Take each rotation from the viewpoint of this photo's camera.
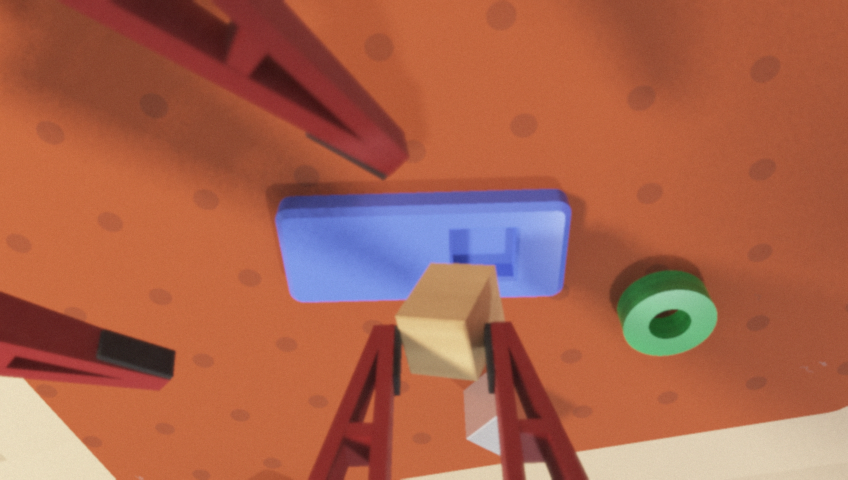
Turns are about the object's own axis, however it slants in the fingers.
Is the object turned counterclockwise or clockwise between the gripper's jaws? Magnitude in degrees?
10.0 degrees counterclockwise
